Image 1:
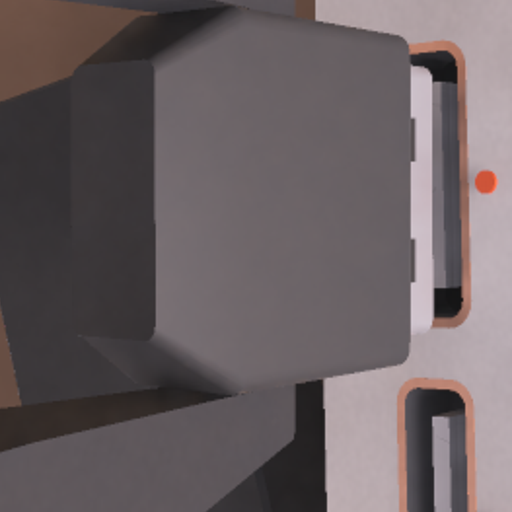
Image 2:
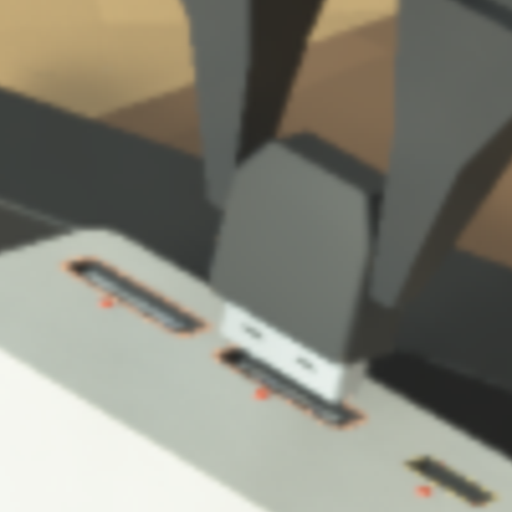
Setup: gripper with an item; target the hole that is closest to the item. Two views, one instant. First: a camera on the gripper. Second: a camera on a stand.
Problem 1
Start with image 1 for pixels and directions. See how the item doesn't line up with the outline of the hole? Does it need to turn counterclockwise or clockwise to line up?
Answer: counterclockwise

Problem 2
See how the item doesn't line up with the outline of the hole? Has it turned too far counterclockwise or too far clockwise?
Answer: clockwise

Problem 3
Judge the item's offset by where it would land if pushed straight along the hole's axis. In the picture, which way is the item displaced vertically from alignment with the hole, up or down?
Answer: Down
